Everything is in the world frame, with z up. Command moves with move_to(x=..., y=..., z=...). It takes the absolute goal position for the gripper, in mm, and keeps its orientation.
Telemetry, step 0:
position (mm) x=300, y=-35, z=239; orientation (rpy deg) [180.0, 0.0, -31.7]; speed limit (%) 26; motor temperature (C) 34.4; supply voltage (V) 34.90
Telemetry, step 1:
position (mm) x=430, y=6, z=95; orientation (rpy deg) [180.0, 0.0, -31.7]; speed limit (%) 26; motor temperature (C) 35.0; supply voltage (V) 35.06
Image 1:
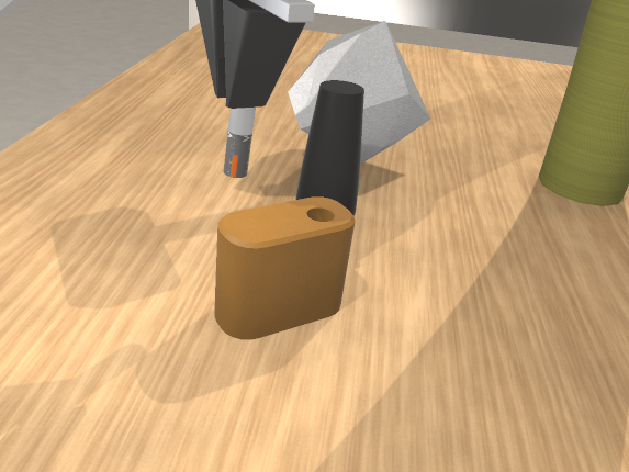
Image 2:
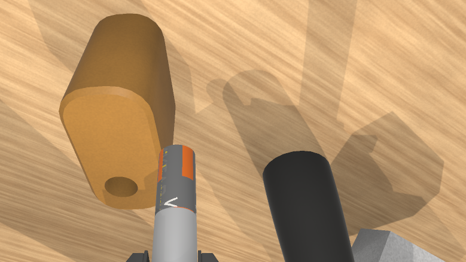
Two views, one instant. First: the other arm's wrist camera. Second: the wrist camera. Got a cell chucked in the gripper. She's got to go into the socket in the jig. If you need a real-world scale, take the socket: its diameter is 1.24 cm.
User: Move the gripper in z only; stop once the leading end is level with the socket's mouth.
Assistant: move_to(x=430, y=6, z=82)
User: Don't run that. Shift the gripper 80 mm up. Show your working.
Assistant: Now at x=430, y=6, z=95
Move by x=0, y=0, z=80
x: 430 + 0 = 430
y: 6 + 0 = 6
z: 95 + 80 = 175
Answer: move_to(x=430, y=6, z=175)
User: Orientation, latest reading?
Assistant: [180.0, 0.0, -31.7]
